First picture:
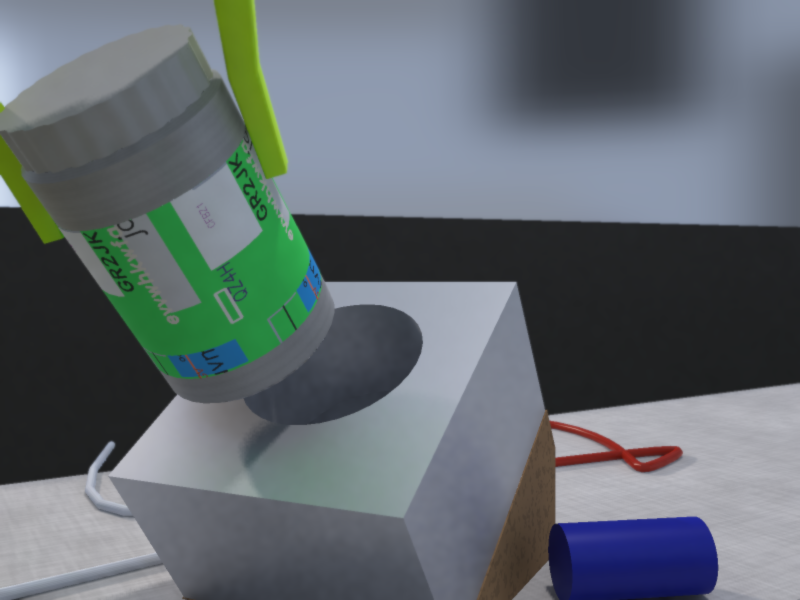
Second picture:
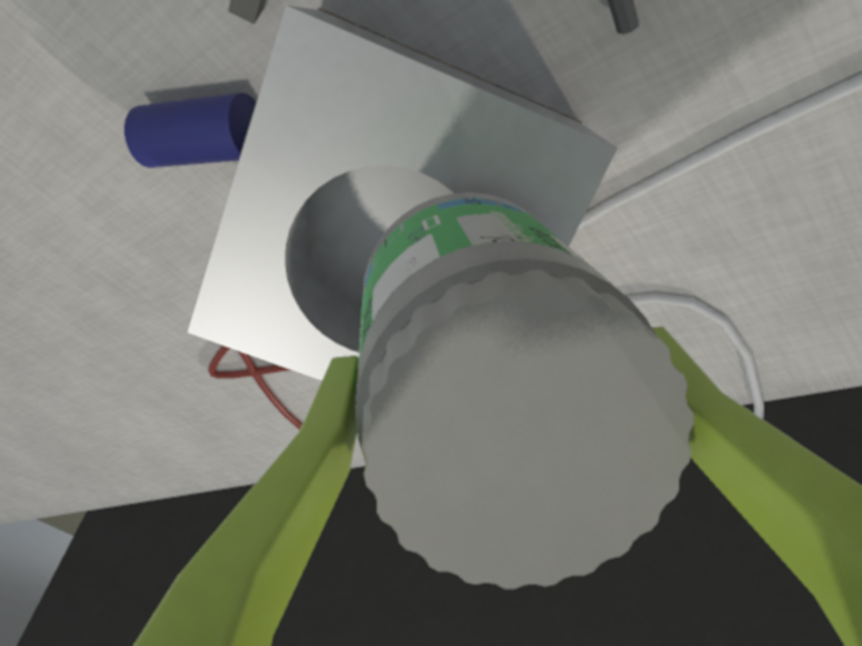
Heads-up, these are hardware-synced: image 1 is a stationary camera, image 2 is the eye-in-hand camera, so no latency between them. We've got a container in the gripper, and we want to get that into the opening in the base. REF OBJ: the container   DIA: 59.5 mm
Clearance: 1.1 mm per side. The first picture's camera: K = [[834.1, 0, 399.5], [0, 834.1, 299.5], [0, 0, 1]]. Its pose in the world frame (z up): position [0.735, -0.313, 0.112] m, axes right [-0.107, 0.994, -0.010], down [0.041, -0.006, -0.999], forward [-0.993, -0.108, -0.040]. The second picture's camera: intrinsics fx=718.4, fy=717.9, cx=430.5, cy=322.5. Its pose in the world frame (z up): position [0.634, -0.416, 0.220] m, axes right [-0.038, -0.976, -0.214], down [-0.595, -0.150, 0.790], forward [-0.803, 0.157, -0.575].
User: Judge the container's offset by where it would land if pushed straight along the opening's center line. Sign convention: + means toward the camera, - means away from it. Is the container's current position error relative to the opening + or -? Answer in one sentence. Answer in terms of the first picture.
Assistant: The error is -.
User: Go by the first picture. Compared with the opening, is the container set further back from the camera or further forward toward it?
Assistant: Further back
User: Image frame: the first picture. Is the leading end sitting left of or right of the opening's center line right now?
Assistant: left
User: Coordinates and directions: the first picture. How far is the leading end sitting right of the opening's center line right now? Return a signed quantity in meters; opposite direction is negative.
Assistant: -0.021
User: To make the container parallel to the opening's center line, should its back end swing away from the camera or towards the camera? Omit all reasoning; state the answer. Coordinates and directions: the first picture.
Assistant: away
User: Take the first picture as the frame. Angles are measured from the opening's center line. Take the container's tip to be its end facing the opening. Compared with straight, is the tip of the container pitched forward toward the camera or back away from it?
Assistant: The tip is pitched back away from the camera.
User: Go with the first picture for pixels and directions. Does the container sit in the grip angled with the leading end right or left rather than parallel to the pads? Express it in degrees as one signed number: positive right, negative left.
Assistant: 5
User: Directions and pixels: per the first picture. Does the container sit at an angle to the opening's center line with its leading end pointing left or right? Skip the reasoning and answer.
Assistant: right
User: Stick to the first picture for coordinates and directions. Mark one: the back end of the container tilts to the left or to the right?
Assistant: left
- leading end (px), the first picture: (252, 340)
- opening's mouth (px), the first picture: (331, 359)
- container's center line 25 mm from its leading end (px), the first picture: (218, 282)
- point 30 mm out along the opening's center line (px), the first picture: (302, 284)
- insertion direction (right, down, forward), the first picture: [0.26, 0.81, 0.52]
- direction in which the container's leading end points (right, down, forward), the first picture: [0.33, 0.75, 0.57]
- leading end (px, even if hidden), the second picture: (464, 292)
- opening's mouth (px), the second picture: (384, 266)
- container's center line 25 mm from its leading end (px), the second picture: (475, 318)
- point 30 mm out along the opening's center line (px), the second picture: (377, 300)
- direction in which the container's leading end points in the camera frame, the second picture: [-0.07, -0.32, 0.95]
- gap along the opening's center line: 0.011 m
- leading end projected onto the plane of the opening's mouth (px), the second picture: (462, 280)
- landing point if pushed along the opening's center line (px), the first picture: (264, 365)
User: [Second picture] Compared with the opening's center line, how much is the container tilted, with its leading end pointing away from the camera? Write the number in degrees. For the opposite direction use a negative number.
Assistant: 4
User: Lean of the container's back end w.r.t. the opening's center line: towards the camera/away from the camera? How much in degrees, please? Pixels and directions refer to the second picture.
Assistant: 4° towards
